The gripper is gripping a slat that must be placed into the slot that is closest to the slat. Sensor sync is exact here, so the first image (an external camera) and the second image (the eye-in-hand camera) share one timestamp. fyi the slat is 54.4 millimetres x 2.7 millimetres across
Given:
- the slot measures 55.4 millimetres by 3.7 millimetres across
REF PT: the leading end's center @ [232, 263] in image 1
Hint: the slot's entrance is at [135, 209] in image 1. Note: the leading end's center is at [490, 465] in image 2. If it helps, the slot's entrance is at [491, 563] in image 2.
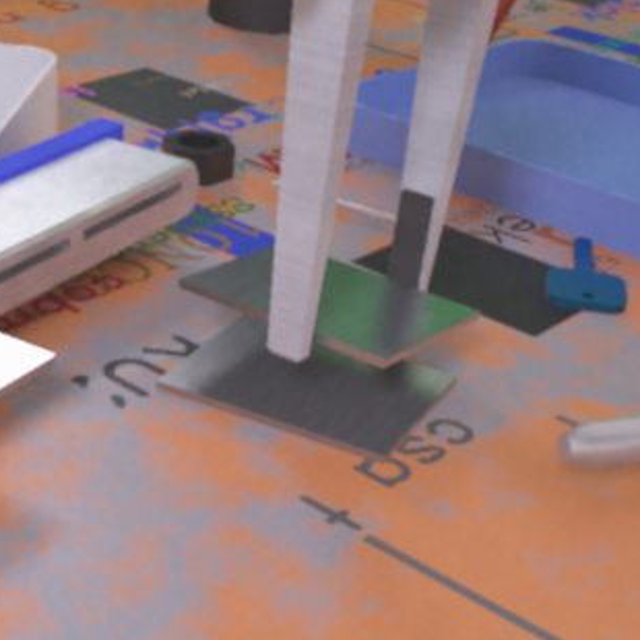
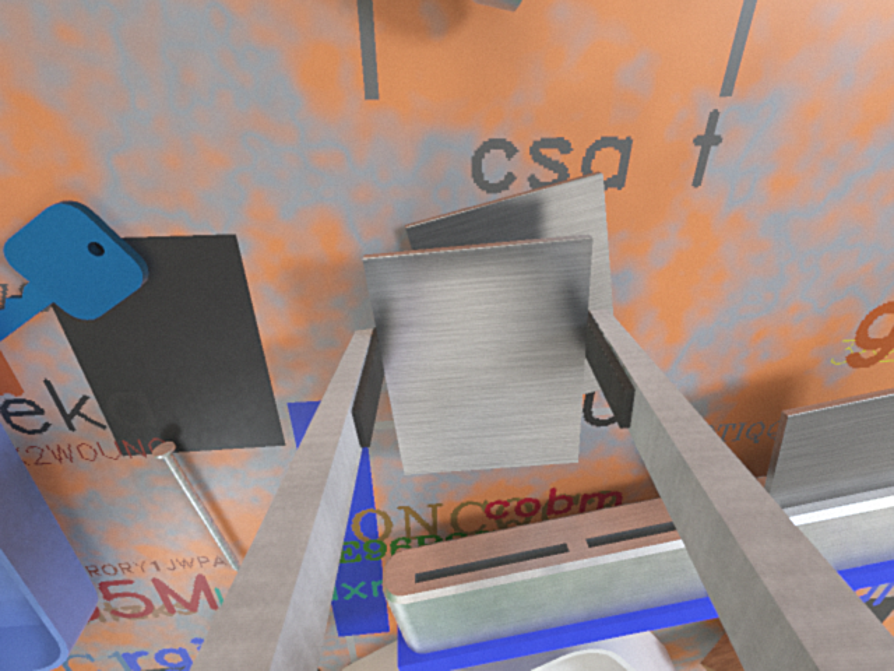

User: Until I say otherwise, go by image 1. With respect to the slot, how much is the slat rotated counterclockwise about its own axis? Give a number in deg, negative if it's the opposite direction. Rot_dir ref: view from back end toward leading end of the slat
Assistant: -5
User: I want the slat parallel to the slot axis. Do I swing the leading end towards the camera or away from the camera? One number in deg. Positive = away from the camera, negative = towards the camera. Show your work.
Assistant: If it were straight, the slat would be seen about 63° from end-on
It's seen about 58° from end-on
Its back end leans 63 - 58 = 5° towards the camera, so its leading end points away from the camera
Answer: -5
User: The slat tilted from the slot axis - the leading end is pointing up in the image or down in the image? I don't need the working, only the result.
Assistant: Up
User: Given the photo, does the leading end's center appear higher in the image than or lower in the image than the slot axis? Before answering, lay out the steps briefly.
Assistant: Leading end at [232, 263], slot at [135, 209]
Gap along the axis ≈ 42.3 mm
Pushed straight in, it lands at [122, 228]
Its miss has a component of 21.5 px down in the image
Scale that way ≈ 3.08 px/mm
Offset = 21.5 / 3.08 = 7.0 mm
Answer: Lower
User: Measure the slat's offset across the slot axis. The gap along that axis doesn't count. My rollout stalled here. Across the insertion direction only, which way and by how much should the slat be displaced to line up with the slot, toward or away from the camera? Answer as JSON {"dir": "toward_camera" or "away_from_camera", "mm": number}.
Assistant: {"dir": "away_from_camera", "mm": 3.8}
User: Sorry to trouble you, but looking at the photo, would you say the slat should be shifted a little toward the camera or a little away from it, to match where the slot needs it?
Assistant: away
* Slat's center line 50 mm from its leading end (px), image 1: [367, 313]
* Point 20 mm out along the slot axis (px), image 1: [185, 225]
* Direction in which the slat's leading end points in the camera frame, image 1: [-0.78, -0.34, 0.53]
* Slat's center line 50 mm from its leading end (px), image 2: [481, 328]
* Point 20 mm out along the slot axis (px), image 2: [482, 526]
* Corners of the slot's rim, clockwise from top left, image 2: [414, 573], [566, 542], [569, 552], [414, 583]
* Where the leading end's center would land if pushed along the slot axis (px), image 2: [506, 548]
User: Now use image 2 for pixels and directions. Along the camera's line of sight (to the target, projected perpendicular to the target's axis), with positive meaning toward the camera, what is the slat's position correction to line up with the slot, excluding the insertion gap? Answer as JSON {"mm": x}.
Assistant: {"mm": 4.4}
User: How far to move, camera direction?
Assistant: 4.4 mm toward the camera.
